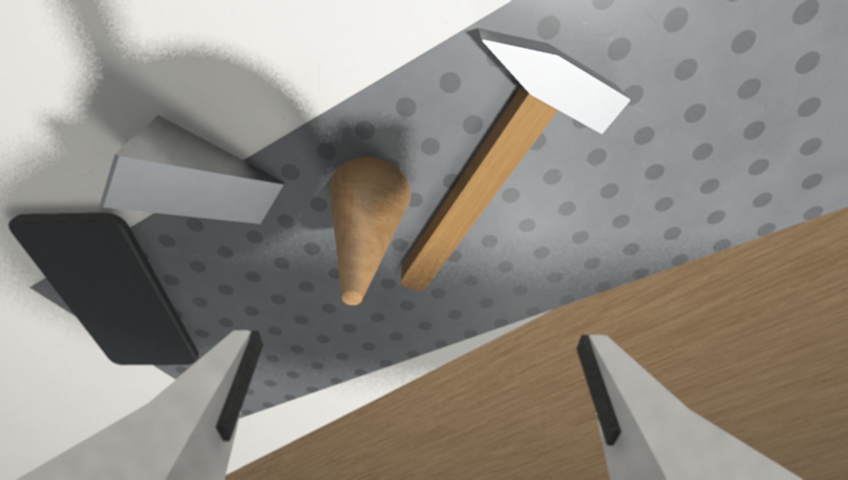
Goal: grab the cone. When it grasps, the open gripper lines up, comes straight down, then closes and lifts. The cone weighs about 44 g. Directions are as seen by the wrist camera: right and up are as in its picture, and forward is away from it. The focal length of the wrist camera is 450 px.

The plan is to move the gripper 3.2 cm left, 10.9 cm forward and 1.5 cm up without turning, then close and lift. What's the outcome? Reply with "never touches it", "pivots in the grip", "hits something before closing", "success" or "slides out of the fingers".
slides out of the fingers

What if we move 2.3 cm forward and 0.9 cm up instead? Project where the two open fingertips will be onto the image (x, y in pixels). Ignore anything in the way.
(289, 290) and (551, 293)

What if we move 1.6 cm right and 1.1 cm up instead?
(329, 292) and (645, 296)

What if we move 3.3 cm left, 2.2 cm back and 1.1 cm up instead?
(51, 305) and (447, 310)

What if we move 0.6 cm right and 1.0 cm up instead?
(284, 297) and (600, 301)

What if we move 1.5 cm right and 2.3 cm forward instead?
(340, 320) and (601, 323)

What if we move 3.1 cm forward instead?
(297, 315) and (544, 318)

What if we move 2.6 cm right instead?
(369, 336) and (685, 340)
